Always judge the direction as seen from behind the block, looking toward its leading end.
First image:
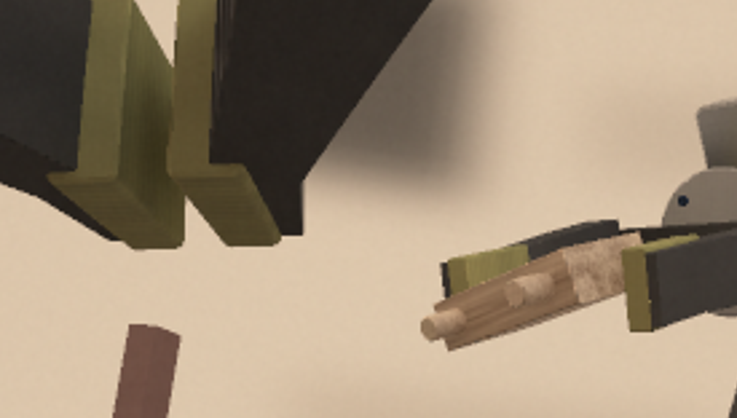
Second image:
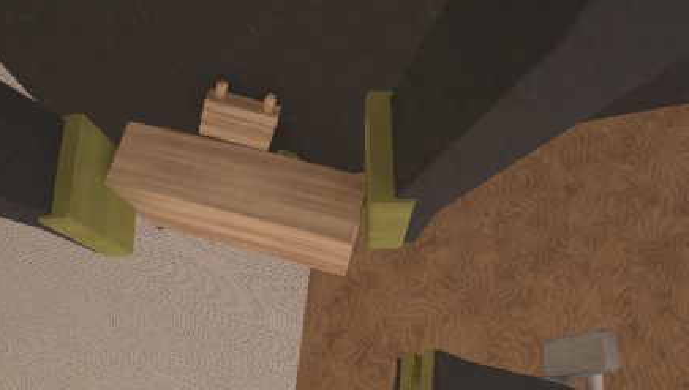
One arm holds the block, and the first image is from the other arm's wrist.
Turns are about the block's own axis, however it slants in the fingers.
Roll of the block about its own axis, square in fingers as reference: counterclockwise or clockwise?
clockwise
